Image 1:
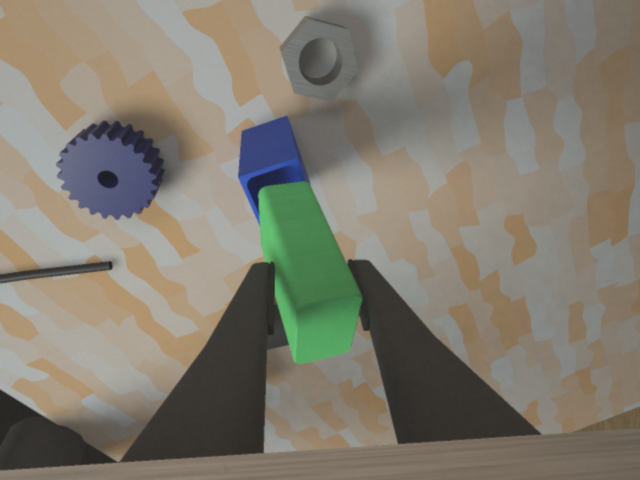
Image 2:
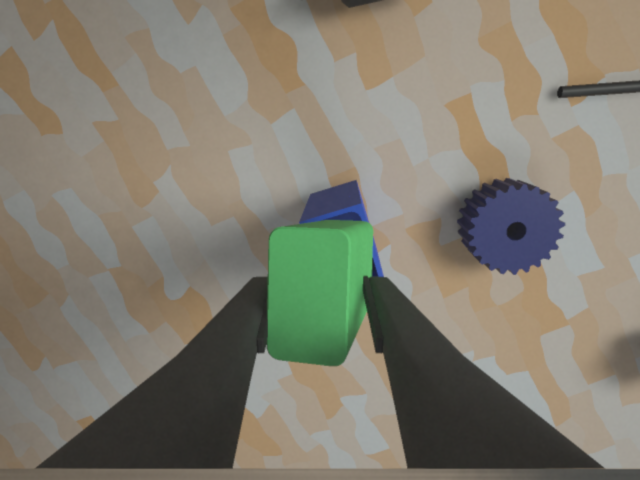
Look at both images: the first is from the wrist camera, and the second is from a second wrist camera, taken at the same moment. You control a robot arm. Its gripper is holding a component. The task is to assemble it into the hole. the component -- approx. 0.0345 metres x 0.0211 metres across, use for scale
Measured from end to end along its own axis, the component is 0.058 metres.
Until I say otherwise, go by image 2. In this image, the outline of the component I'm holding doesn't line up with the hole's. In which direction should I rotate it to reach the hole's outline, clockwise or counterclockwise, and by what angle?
Counterclockwise, 18°.
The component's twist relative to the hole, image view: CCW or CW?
CW
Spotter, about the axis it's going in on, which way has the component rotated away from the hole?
Clockwise
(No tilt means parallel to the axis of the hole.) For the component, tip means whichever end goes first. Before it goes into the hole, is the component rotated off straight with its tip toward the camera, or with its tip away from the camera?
It's rotated with its tip away from the camera.
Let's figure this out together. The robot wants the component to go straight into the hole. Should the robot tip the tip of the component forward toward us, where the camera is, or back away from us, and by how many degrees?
Forward toward us, 13 degrees.
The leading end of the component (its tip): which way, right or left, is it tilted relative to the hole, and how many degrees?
Right, 9°
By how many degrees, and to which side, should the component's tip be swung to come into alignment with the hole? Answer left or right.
9 degrees, left
